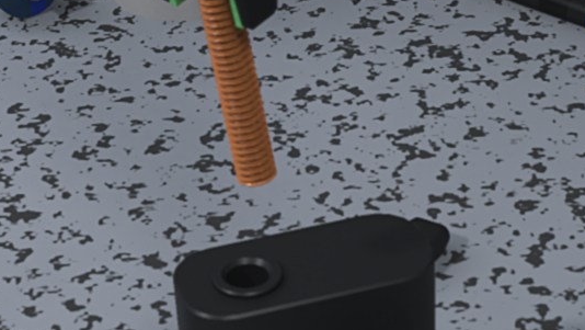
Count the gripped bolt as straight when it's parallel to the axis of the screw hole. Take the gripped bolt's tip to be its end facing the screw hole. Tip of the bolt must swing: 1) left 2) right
1
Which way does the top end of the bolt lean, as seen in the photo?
Left
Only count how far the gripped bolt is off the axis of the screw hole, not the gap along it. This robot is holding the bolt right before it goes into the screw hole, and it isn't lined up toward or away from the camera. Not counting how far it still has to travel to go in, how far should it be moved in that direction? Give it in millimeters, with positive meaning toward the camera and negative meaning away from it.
-1.1 mm
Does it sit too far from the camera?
No.
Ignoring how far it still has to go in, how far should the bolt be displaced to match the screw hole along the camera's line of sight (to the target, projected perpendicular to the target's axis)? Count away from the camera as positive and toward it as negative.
+1.1 mm
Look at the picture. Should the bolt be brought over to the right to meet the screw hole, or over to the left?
left
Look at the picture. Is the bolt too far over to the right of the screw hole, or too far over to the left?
right
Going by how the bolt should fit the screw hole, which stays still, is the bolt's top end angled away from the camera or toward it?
The top end is angled 4 degrees away from the camera.
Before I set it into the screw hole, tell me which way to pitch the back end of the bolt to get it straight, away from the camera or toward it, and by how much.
Toward the camera by 4°
